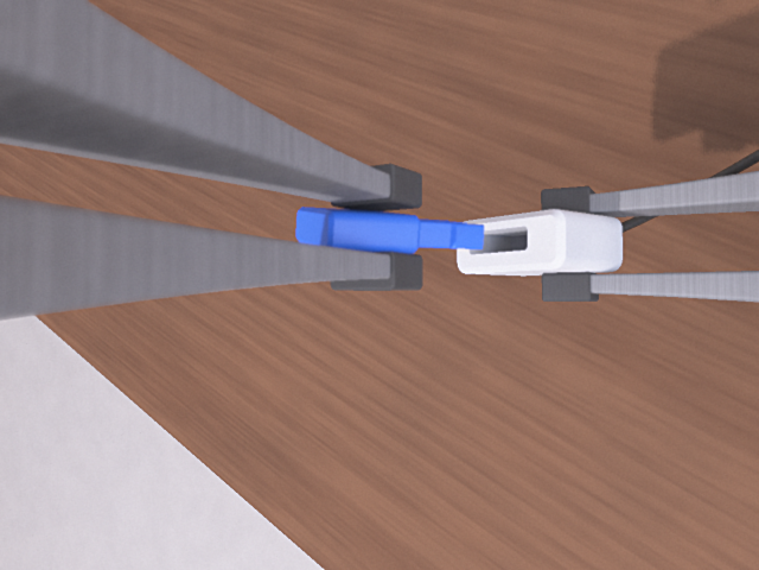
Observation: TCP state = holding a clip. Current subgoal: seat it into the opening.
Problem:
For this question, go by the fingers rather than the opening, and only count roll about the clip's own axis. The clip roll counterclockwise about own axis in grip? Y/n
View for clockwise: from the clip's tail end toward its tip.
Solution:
No
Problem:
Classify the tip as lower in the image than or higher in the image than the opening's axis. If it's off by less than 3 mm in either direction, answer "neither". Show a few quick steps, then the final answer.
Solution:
Tip at [463, 234], opening at [497, 241]
Gap along the axis ≈ 23.2 mm
Pushed straight in, it lands at [519, 239]
Its miss has a component of 3.6 px up in the image
Scale that way ≈ 3.4 px/mm
Offset = 3.6 / 3.4 = 1.1 mm
Answer: neither
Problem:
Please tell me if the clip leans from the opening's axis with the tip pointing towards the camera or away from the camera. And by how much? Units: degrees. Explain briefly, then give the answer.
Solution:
If it were straight, the clip would be seen about 45° from end-on
It's seen about 59° from end-on
Its tail end leans 59 - 45 = 14° away from the camera, so its tip points towards the camera
Answer: 14 degrees towards
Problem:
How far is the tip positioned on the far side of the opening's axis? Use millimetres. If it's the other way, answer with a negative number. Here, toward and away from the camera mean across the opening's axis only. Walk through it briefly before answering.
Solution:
Tip at [463, 234], opening at [497, 241]
Gap along the axis ≈ 23.2 mm
Pushed straight in, it lands at [519, 239]
Its miss has a component of 22.0 px towards the camera
Scale that way ≈ 2.6 px/mm
Offset = 22.0 / 2.6 = 8.5 mm
Answer: -8.5
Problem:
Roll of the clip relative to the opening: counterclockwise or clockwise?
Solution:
Clockwise
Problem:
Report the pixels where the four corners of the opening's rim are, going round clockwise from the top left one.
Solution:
[469, 232], [527, 225], [527, 250], [469, 254]
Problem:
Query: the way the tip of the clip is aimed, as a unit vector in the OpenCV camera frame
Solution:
[0.91, 0.01, 0.41]
